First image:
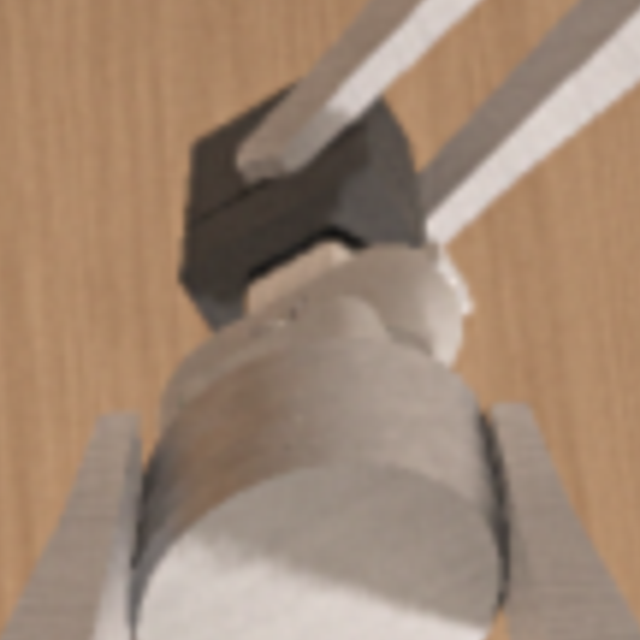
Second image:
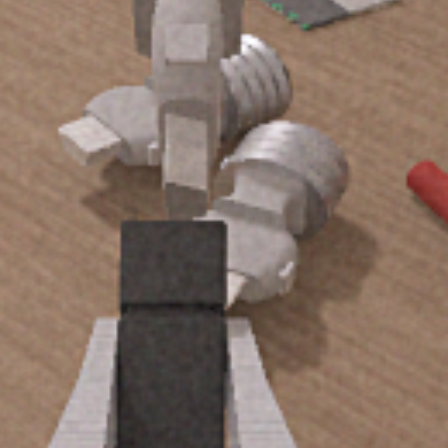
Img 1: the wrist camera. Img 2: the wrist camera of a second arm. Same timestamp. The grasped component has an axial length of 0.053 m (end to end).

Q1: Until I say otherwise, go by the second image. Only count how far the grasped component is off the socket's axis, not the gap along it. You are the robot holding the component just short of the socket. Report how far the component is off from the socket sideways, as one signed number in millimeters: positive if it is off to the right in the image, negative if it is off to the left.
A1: +1.3 mm

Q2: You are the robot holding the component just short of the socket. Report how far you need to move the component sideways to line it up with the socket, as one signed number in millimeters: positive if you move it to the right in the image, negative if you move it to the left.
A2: -1.3 mm
